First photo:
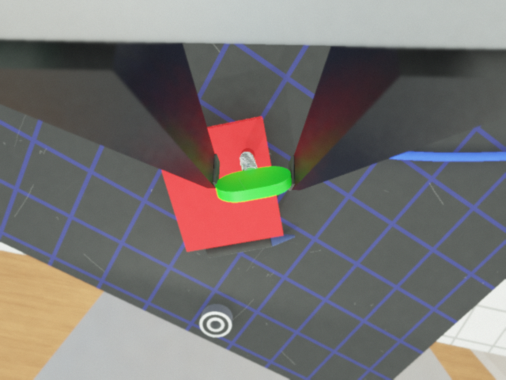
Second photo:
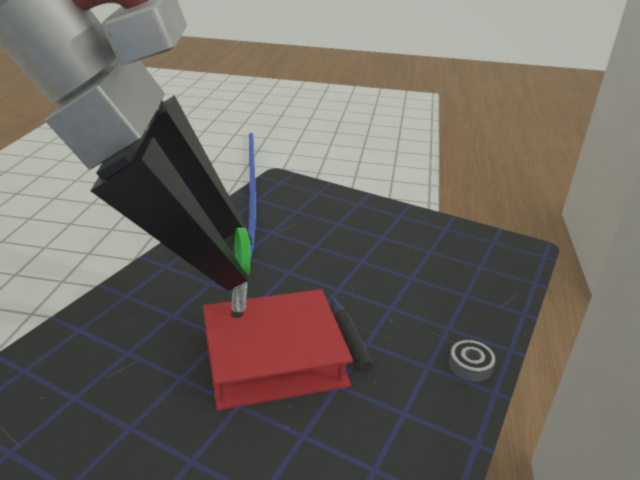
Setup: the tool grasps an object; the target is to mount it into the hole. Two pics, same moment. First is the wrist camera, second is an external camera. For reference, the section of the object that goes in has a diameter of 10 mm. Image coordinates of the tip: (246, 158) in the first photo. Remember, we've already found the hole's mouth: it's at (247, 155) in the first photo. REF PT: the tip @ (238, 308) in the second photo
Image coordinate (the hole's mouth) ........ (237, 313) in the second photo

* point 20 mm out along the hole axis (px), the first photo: (247, 160)
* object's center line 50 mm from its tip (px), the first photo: (254, 184)
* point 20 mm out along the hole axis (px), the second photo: (236, 292)
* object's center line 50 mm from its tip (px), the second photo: (242, 248)
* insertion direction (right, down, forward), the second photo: [-0.04, 0.84, 0.54]
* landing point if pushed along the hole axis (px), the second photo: (238, 314)
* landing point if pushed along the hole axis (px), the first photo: (246, 156)
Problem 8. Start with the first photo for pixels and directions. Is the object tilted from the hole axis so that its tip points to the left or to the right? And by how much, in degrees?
left, 6°
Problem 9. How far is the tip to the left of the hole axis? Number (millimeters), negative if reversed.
0.7
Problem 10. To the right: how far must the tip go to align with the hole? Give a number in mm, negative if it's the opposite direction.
0.7
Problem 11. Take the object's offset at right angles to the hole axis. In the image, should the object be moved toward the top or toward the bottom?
Top
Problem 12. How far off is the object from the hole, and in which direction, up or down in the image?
1.3 mm down
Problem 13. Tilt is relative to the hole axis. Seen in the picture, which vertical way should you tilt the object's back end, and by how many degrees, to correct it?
Up, 5°
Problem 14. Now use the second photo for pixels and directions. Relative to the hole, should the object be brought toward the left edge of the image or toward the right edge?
It should be brought toward the left edge.
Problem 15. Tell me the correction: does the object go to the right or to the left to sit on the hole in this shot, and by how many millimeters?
To the left, 1.2 millimeters
